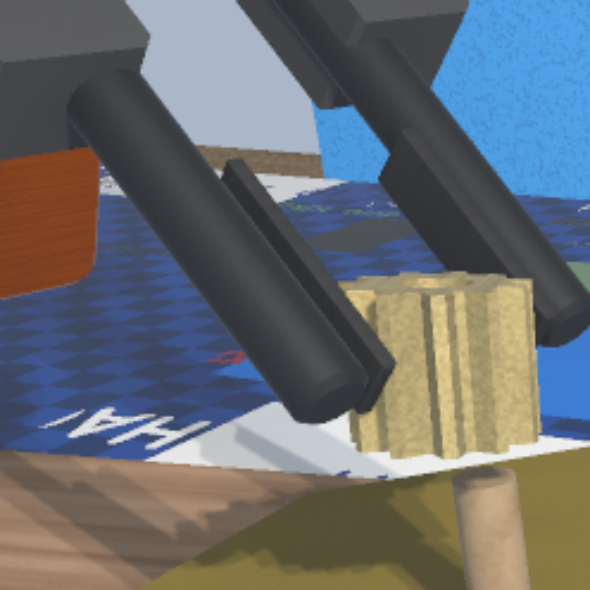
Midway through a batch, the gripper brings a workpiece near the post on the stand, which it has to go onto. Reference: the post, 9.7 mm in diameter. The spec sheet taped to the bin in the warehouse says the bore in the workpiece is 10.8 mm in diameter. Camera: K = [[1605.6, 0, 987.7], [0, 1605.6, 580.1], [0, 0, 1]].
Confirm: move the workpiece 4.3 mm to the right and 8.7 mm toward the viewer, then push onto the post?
No. That move goes the wrong way. Swing the workpiece's rear end 3° to the left and 7° toward the viewer, pivoting on its lower end. Move the workpiece 4.3 mm to the right and 8.7 mm away from the viewer. Then guide it straight on.
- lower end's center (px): (448, 438)
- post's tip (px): (483, 477)
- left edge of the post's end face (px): (451, 480)
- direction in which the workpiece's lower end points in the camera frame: [-0.02, 0.95, 0.31]
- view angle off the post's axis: 69°
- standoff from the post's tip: 10.0 mm
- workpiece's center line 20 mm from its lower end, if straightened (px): (428, 307)
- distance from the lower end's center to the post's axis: 9.7 mm
